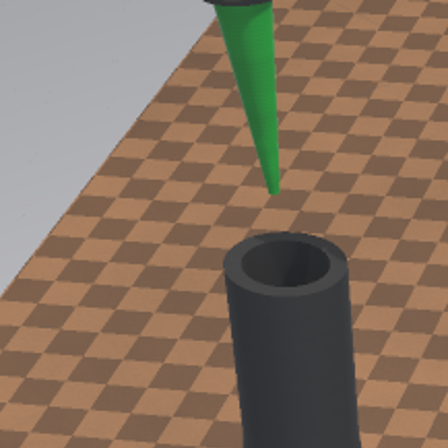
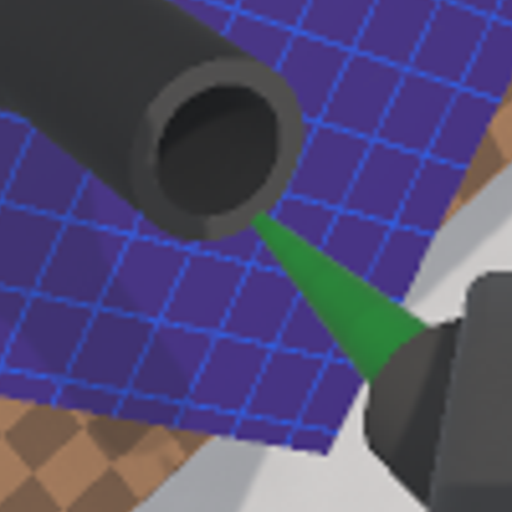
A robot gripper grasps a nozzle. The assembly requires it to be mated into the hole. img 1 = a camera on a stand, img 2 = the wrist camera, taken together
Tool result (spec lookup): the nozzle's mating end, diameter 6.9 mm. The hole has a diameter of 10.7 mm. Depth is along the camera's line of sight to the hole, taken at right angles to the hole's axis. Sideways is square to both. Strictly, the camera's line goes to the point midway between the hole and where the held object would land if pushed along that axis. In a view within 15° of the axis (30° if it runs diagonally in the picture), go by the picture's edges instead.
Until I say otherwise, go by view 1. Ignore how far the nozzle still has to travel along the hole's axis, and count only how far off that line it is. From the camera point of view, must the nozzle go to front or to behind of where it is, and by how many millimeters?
To front, 2.4 mm
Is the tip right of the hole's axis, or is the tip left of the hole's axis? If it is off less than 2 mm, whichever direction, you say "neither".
neither
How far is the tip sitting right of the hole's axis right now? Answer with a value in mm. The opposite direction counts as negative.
-0.6
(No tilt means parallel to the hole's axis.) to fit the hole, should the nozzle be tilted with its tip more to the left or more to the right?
left
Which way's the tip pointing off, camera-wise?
Toward the camera.
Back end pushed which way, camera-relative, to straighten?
Toward the camera.
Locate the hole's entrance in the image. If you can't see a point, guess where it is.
(285, 263)
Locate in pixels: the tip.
(274, 192)
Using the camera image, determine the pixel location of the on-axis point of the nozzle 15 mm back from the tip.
(254, 69)
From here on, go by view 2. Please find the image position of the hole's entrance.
(218, 150)
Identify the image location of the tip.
(259, 220)
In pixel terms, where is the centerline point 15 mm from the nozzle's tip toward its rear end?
(363, 321)
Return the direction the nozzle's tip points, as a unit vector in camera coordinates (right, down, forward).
[-0.54, -0.48, 0.70]
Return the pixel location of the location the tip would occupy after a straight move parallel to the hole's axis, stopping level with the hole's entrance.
(207, 180)
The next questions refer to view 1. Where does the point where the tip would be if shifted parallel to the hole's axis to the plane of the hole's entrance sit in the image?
(279, 253)
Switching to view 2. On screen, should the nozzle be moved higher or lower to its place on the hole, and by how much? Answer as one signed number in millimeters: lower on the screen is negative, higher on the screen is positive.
+2.3 mm
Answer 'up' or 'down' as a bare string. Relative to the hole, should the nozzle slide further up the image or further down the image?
up
